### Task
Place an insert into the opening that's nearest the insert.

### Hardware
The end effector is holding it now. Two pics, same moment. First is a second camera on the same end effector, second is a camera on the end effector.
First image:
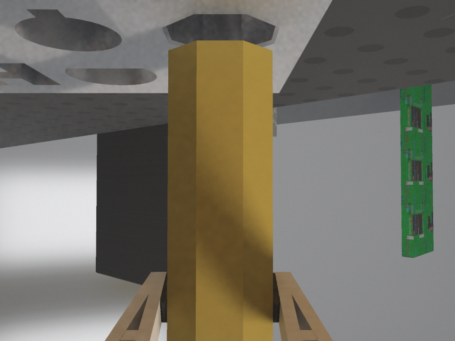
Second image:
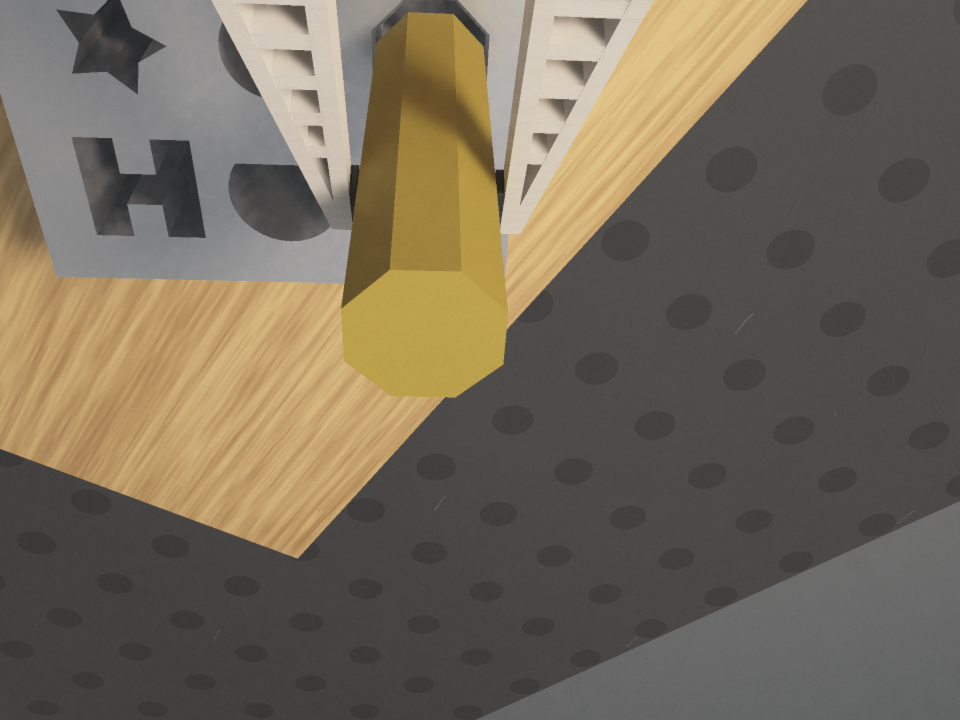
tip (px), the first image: (220, 56)
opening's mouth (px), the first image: (221, 36)
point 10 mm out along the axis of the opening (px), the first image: (221, 69)
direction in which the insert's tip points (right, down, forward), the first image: [0.00, -1.00, 0.03]
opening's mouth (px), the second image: (430, 56)
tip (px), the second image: (429, 65)
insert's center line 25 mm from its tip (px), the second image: (429, 105)
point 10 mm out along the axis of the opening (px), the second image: (430, 70)
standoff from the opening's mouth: 6.1 mm
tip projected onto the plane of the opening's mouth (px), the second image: (430, 57)
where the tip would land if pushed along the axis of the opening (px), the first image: (220, 36)

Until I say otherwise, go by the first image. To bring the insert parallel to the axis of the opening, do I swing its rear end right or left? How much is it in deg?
0°

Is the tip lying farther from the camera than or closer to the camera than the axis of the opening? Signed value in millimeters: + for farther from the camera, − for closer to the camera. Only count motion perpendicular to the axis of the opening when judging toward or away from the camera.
0.2
